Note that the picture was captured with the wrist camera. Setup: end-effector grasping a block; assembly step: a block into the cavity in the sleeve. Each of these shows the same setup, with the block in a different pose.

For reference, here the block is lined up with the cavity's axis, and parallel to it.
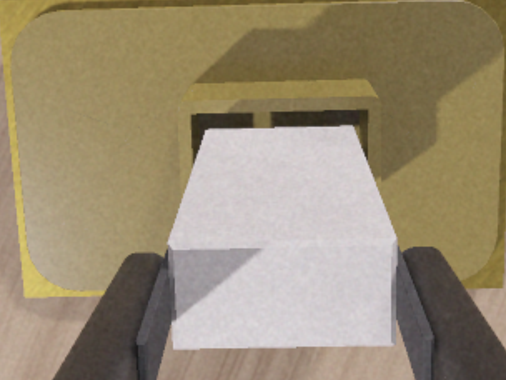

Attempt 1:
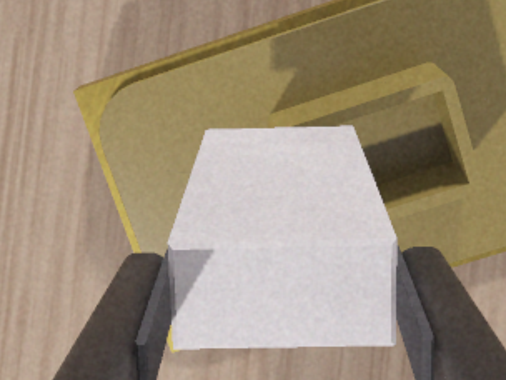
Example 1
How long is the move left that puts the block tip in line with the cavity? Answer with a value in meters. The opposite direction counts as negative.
-0.0207
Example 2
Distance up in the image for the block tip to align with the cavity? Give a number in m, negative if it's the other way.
-0.0023
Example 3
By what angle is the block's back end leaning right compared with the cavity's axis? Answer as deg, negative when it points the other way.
0

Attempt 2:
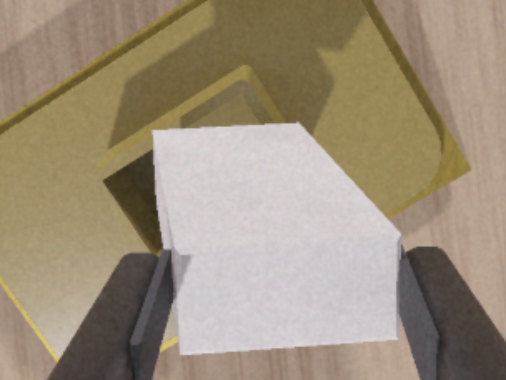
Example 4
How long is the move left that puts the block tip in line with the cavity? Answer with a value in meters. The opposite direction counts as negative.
+0.0072
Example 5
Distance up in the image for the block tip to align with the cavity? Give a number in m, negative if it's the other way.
-0.0065
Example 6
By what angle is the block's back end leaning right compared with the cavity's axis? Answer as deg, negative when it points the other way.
+8

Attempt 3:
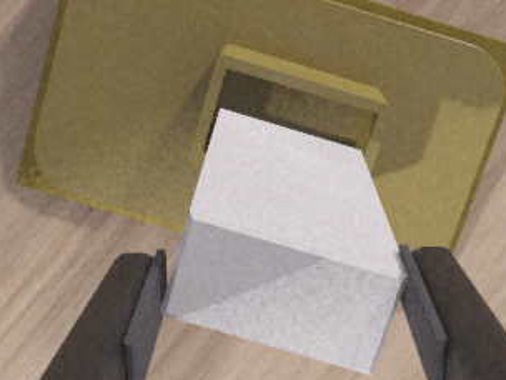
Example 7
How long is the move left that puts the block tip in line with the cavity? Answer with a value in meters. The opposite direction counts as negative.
-0.0022
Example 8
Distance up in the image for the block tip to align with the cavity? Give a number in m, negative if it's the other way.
+0.0007
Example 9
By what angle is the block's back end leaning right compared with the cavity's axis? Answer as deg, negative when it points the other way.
0
